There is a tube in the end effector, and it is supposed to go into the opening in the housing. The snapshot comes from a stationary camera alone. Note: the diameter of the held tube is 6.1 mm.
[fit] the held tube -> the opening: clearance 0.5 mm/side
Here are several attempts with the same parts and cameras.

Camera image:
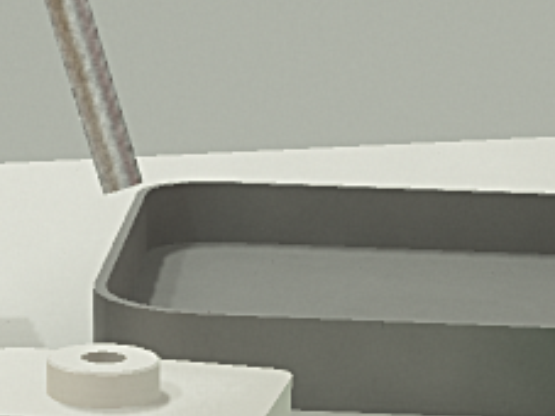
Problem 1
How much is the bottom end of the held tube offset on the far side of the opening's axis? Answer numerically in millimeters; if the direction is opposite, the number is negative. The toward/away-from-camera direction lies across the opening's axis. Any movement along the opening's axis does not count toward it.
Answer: -2.0
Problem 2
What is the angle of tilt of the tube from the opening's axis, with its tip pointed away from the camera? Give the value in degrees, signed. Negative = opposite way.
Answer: -6

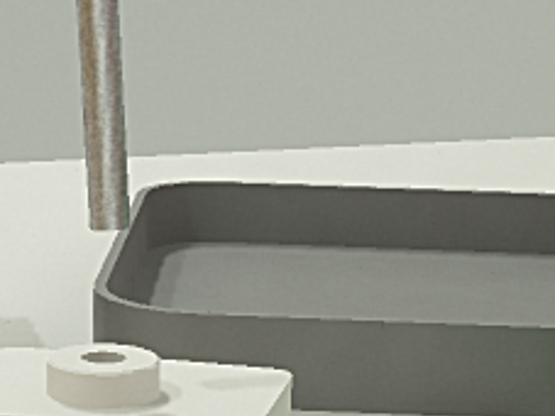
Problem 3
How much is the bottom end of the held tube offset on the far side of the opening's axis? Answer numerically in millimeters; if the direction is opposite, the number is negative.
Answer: 1.3
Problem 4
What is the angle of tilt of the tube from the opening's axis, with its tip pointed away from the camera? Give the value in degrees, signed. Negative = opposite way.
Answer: -4

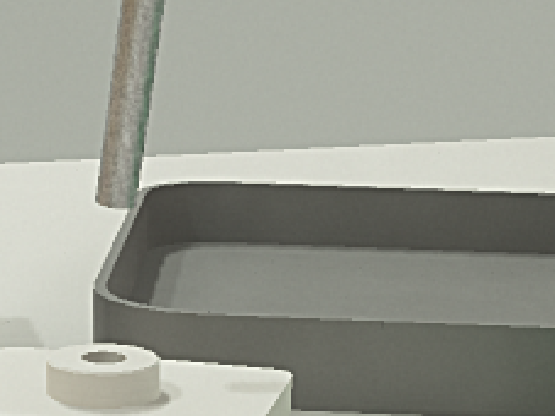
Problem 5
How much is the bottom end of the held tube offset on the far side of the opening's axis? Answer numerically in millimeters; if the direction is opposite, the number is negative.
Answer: -0.6
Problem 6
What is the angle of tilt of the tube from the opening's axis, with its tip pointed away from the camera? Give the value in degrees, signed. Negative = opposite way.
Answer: 7

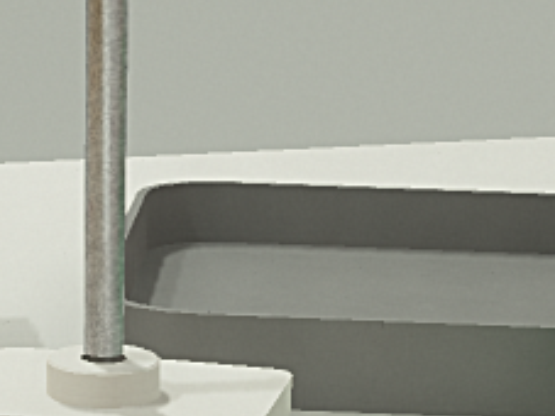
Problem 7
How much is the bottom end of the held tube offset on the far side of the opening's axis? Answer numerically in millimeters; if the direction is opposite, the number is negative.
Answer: -0.1
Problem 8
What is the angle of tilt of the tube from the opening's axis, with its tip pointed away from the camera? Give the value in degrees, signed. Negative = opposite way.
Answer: 0

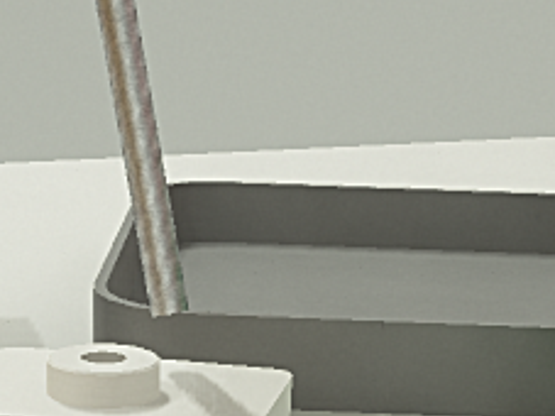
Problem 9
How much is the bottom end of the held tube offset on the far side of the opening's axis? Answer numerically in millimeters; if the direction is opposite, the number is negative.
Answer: 15.2
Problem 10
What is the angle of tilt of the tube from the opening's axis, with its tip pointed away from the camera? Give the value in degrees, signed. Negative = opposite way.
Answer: -11

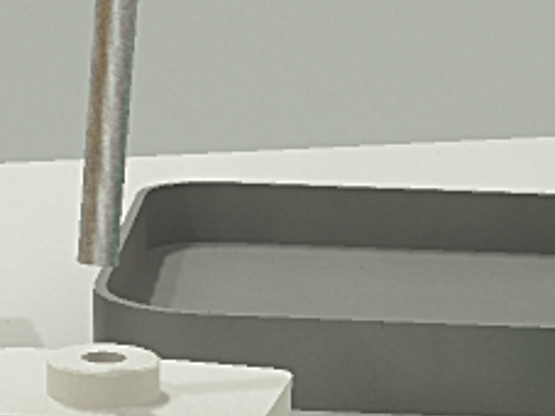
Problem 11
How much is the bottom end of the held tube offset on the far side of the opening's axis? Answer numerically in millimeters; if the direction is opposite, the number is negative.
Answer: -0.6
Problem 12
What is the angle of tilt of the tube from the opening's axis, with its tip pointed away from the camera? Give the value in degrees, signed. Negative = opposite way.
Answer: -4

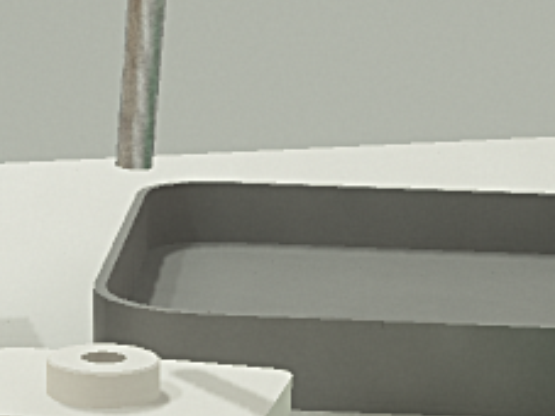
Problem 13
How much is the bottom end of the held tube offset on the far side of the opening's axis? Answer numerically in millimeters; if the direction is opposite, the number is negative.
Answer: 29.2
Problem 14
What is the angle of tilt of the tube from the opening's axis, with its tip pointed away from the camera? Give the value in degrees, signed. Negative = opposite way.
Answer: 4
